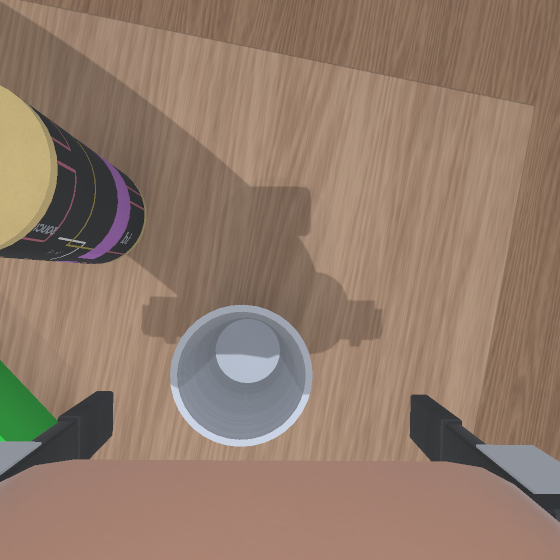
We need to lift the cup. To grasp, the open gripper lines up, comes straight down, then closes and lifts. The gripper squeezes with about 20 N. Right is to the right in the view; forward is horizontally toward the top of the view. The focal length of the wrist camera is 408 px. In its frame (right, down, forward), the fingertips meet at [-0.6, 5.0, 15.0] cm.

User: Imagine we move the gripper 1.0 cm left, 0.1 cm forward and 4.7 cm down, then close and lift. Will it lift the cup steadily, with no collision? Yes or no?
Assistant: No

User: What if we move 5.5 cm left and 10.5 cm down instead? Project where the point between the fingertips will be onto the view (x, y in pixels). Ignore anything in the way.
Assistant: [175, 358]

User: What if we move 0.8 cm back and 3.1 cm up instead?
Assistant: [262, 479]

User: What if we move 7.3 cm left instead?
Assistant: [62, 417]
